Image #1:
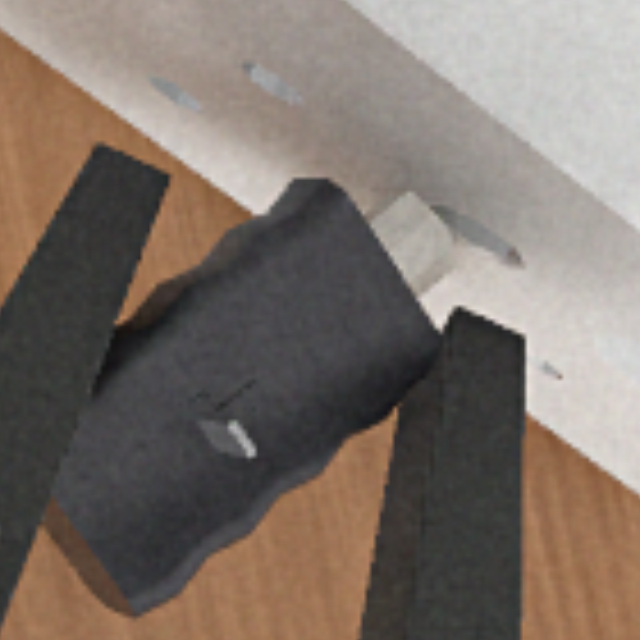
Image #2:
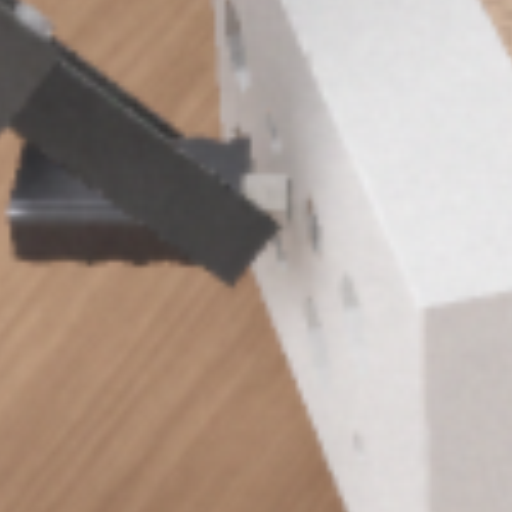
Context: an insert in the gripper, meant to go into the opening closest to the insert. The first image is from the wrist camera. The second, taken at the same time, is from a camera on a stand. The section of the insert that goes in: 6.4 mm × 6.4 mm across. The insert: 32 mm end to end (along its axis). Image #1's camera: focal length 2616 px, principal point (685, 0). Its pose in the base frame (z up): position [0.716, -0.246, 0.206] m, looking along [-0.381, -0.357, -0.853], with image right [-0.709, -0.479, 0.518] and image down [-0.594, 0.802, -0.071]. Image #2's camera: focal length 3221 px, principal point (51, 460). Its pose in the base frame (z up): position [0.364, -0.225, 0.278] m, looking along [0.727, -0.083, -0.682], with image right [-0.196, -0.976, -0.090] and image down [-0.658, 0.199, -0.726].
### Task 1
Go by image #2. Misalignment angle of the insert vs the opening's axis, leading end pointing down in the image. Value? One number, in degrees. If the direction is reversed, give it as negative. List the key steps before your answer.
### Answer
Leading end at (288, 202)
30 mm back along its center line: (35, 199)
If it were straight, that would be at (37, 252)
The difference has a component of 53.3 px up in the image
At about 8.58 px/mm, that's 53.3 / 8.58 = 6.2 mm
Its tail end leans asin(6.2 / 30) = 12° that way, so its leading end points down in the image
Answer: +12
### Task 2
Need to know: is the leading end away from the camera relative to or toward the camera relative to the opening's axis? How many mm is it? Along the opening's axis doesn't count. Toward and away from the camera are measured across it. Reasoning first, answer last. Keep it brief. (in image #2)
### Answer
Image #2: leading end at (288, 202), opening at (312, 225)
Image #1: leading end at (426, 227), opening at (475, 236)
Let g be the gap along the axis, d the offset away from image #2's camera, and s the offset downward in image #2
s ≈ -3.2 mm
In image #2 it looks 2.2 mm out along the axis: 0.98 g + 0.18 d = 2.2
In image #1 it looks -3.2 mm across the axis (right is positive): -0.96 d + 0.29 s = -3.2
Solving: g = 1.8 mm, d = 2.4 mm
Answer: 2.4 mm away
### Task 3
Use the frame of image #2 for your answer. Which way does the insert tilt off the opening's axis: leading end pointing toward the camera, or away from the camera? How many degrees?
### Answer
15° toward
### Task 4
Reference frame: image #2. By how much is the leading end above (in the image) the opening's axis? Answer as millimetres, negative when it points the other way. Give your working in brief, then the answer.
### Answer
Leading end at (288, 202), opening at (312, 225)
Gap along the axis ≈ 1.8 mm
Pushed straight in, it lands at (303, 199)
Its miss has a component of 27.4 px up in the image
Scale that way ≈ 8.62 px/mm
Offset = 27.4 / 8.62 = 3.2 mm
Answer: +3.2
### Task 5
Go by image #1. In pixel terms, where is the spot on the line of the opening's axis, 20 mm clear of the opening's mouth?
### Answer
(325, 483)
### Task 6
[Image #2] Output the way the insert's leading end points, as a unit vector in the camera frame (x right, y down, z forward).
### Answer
[0.99, 0.03, -0.17]
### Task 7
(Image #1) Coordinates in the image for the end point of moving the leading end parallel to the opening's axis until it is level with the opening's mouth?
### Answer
(439, 205)
